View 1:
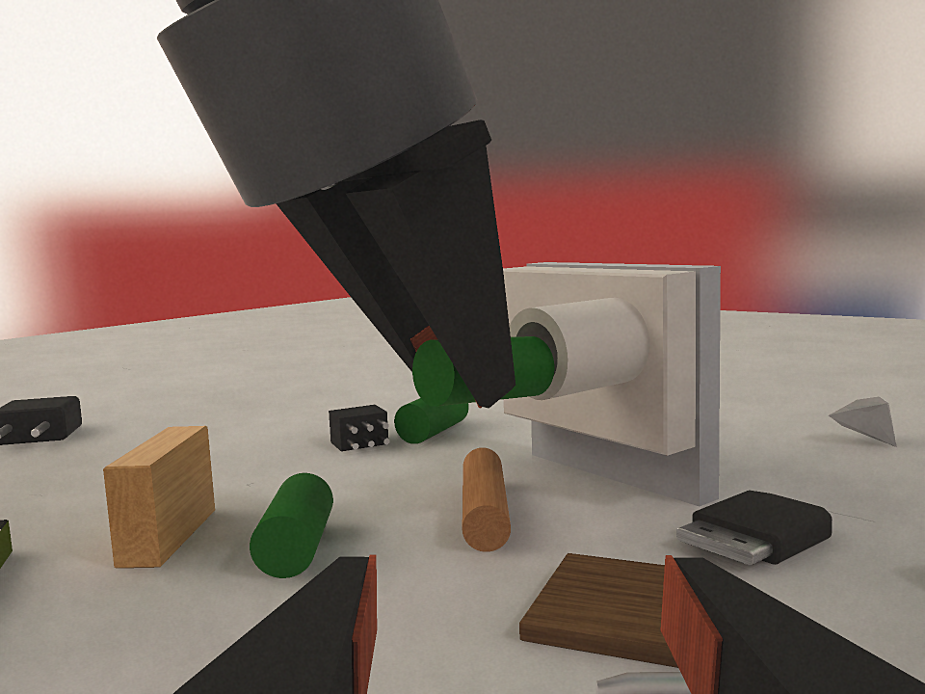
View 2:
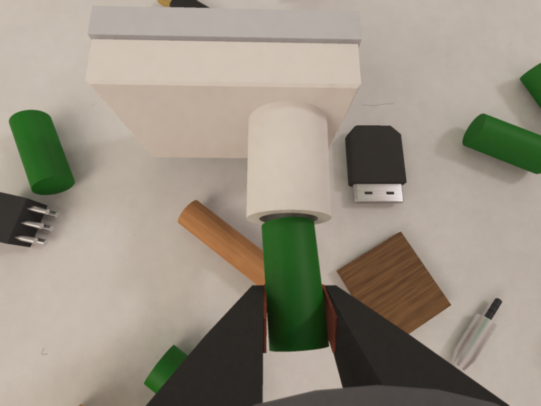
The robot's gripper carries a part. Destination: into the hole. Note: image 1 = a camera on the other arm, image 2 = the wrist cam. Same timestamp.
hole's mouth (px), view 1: [535, 354]
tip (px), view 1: [532, 366]
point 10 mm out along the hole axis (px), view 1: [513, 358]
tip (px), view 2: [287, 224]
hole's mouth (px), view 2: [288, 219]
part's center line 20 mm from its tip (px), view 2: [292, 276]
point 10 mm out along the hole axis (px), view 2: [288, 245]
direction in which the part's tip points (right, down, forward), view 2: [-0.07, -0.94, 0.34]
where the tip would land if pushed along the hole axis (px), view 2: [287, 221]
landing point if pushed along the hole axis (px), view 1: [535, 365]
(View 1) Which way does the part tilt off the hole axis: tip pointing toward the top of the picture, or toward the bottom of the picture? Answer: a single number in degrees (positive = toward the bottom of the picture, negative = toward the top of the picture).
5
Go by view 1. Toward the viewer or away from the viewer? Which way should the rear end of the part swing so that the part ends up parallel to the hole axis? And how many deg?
away, 5°
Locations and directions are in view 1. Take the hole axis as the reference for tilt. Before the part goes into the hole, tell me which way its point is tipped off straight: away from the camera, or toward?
Away
